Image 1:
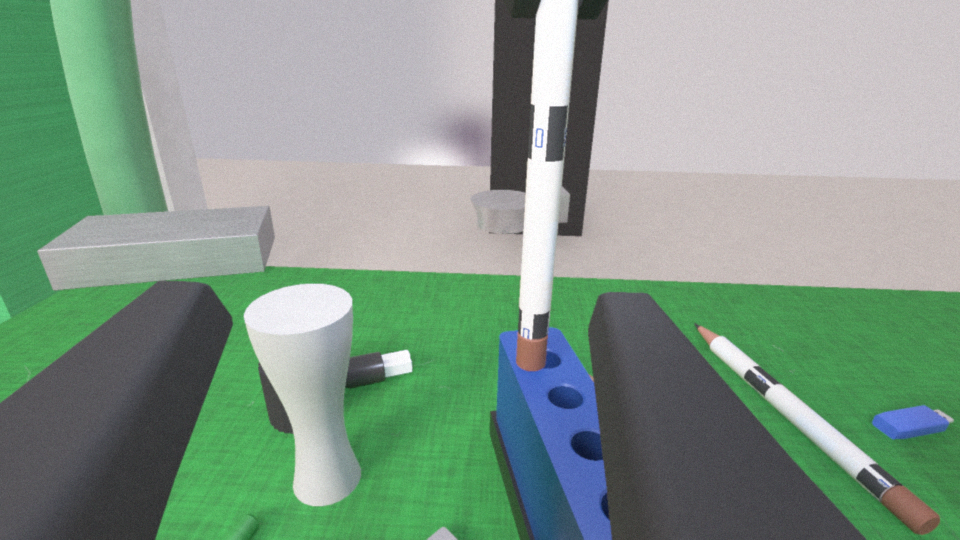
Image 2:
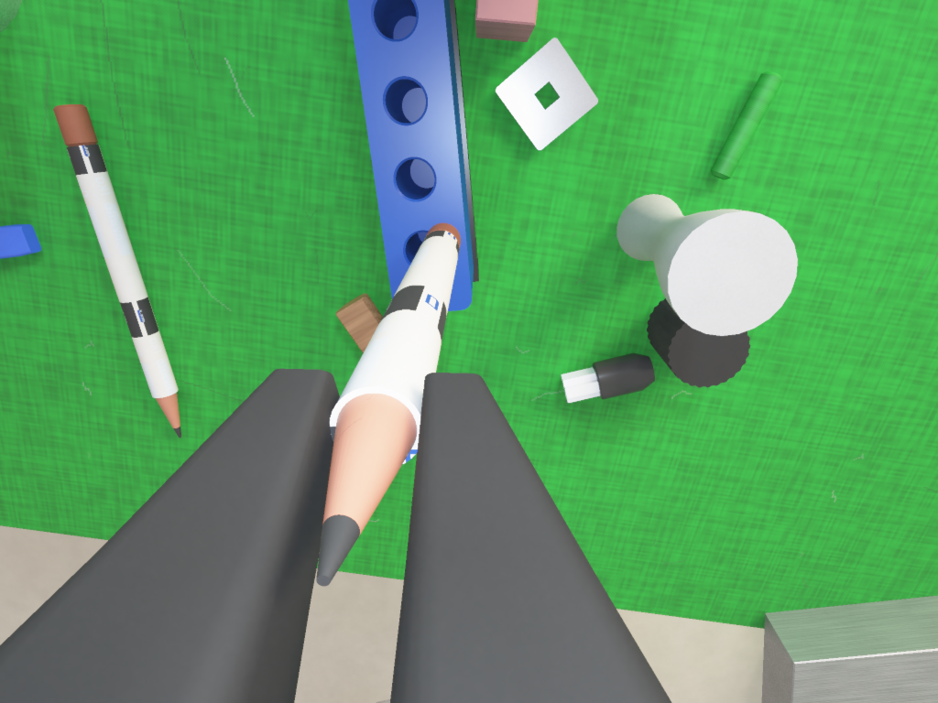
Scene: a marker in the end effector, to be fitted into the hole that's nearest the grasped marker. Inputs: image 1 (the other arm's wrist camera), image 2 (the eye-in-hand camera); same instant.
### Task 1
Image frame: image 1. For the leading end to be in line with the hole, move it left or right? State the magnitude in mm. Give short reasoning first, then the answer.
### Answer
Leading end at [530, 364], hole at [545, 358]
Gap along the axis ≈ 0.1 mm
Pushed straight in, it lands at [530, 364]
Its miss has a component of 14.3 px left
Scale that way ≈ 2.62 px/mm
Offset = 14.3 / 2.62 = 5.5 mm
Answer: Right, 5.5 mm
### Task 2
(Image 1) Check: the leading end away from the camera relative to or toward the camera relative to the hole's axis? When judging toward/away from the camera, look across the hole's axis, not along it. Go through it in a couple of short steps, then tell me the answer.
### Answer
Image 1: leading end at [530, 364], hole at [545, 358]
Image 2: leading end at [443, 239], hole at [423, 251]
Let g be the gap along the axis, d the offset away from image 1's camera, and s the offset to the right in image 1
s ≈ -5.5 mm
In image 1 it looks -3.0 mm out along the axis: 0.82 g + 0.57 d + 0.01 s = -3.0
In image 2 it looks -6.2 mm out along the axis: 0.22 g + 0.95 d + 0.21 s = -6.2
Solving: g = 0.1 mm, d = -5.3 mm
Answer: Toward
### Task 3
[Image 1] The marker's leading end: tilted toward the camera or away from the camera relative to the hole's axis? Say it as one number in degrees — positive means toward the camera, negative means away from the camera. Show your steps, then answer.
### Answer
If it were straight, the marker would be seen about 54° from end-on
It's seen about 54° from end-on
Its tail end leans 54 - 54 = 0°
Answer: 0
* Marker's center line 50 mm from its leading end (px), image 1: [539, 242]
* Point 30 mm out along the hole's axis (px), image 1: [551, 289]
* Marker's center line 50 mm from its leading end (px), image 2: [430, 277]
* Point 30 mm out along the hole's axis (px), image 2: [413, 272]
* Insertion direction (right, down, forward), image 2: [0.02, -0.37, 0.93]
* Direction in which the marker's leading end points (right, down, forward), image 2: [0.02, -0.37, 0.93]
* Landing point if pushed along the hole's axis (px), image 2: [443, 239]
